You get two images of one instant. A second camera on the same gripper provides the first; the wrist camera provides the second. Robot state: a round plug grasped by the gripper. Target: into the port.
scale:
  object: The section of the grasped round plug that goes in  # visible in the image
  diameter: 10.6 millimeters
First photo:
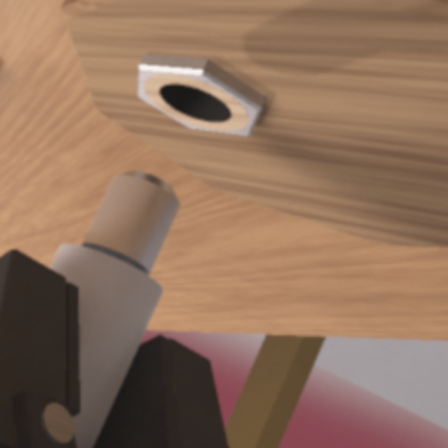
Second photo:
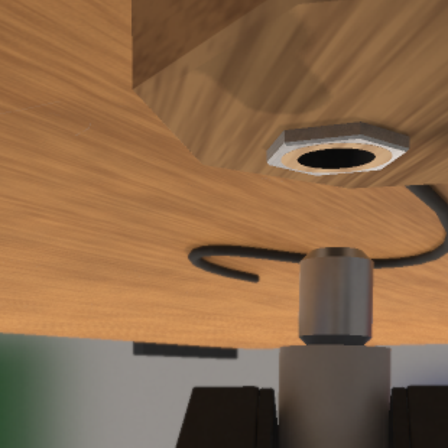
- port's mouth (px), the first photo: (195, 103)
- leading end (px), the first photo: (150, 183)
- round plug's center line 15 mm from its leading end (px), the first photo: (107, 275)
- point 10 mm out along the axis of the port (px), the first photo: (166, 165)
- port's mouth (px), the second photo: (336, 158)
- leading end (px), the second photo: (336, 251)
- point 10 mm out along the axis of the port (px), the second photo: (336, 229)
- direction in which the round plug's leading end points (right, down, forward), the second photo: [0.02, -1.00, -0.01]
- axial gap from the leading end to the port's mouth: 1.28 cm
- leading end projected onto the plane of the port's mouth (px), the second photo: (336, 162)
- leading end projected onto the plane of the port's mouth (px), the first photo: (185, 104)
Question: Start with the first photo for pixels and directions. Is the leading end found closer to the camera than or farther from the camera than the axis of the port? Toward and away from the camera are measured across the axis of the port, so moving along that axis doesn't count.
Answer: farther
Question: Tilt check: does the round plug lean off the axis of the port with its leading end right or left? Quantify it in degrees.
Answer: 0.4° right
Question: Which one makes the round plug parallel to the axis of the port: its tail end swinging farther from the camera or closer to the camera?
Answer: farther
